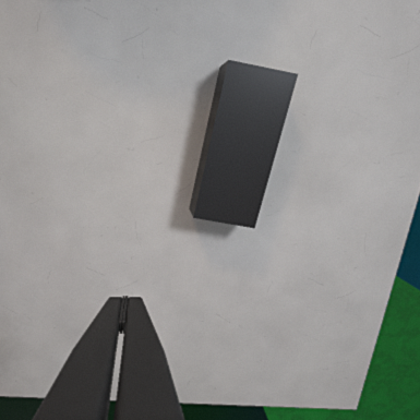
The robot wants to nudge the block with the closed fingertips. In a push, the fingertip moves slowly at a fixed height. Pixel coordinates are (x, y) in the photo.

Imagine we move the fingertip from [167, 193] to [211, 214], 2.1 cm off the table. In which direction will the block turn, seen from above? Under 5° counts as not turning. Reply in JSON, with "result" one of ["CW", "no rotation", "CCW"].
{"result": "CCW"}
